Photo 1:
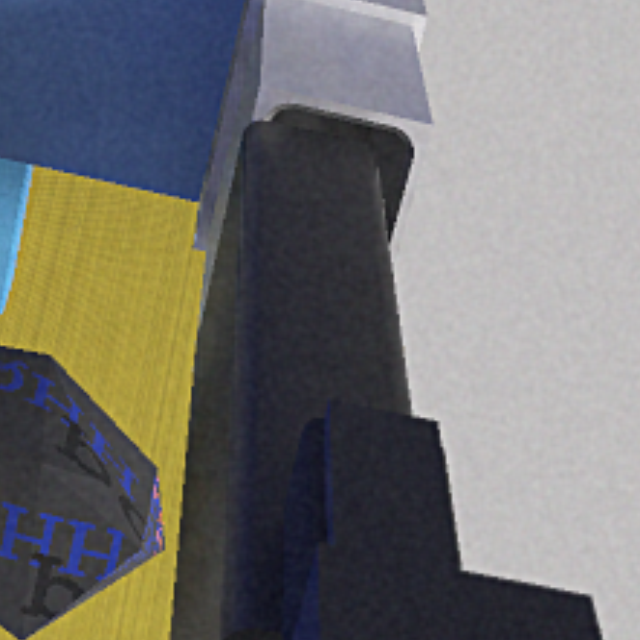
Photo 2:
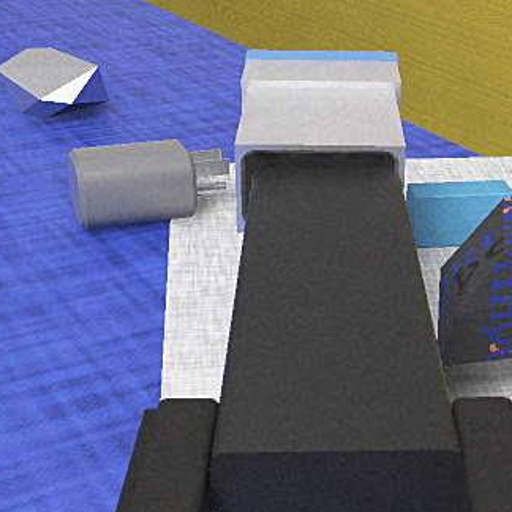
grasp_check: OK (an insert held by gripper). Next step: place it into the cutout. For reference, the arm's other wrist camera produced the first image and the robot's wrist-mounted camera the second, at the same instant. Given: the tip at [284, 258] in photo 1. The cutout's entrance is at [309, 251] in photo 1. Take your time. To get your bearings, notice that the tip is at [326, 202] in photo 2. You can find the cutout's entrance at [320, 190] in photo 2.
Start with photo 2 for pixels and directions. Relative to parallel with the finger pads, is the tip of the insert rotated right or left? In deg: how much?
left, 1°

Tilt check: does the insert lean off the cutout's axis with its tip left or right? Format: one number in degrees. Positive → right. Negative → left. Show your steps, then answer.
Tip at [326, 202]
50 mm back along its center line: [329, 283]
If it were straight, that would be at [326, 285]
The difference has a component of 3.0 px right
At about 4.65 px/mm, that's 3.0 / 4.65 = 0.6 mm
Its rear end leans asin(0.6 / 50) = 1° that way, so its tip points left
=> -1

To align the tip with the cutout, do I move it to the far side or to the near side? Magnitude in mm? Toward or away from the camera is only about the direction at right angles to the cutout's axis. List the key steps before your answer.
Photo 2: tip at [326, 202], cutout at [320, 190]
Photo 1: tip at [284, 258], cutout at [309, 251]
Let g be the gap along the axis, d the offset away from photo 2's camera, and s the offset to the right in photo 2
s ≈ 1.7 mm
In photo 2 it looks 3.2 mm out along the axis: 0.34 g + 0.94 d - 0.01 s = 3.2
In photo 1 it looks 0.9 mm out along the axis: 0.34 g - 0.24 d + 0.91 s = 0.9
Solving: g = 0.4 mm, d = 3.3 mm
=> near side, 3.3 mm

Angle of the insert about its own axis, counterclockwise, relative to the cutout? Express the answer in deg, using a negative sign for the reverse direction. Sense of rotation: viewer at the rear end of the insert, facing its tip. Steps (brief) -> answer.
Across its tip, its midline runs from [252, 203] to [399, 202]
Matched to the cutout, that would run from [252, 202] to [399, 203]
So it's rolled about 1° counterclockwise
=> 1
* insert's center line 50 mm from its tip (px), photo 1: [285, 413]
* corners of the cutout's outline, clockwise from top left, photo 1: [273, 105], [411, 137], [343, 387], [213, 359]
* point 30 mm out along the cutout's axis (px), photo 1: [311, 333]
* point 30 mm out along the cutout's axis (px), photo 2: [319, 235]
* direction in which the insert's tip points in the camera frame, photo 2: [-0.04, -0.42, 0.91]
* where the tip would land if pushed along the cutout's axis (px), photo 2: [326, 202]
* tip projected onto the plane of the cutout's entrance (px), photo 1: [284, 257]

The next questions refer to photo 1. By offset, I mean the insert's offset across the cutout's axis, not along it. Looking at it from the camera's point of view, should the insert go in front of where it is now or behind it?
front

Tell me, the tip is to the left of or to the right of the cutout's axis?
left
